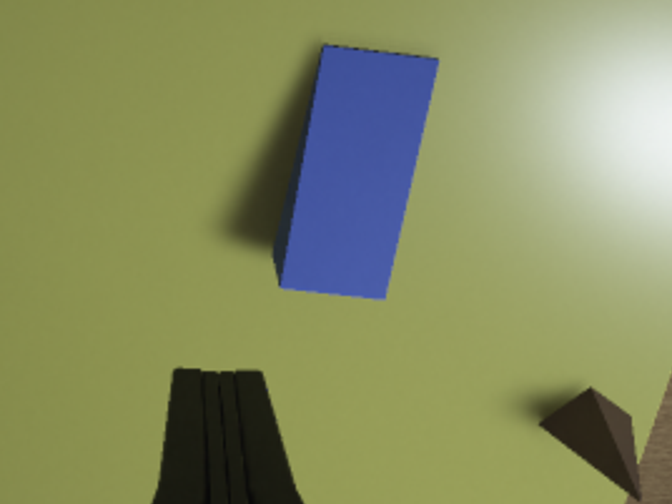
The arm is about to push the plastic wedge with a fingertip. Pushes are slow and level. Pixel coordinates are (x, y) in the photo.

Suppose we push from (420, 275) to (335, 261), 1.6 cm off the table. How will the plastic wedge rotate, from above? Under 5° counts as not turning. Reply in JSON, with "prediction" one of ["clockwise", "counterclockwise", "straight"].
{"prediction": "clockwise"}
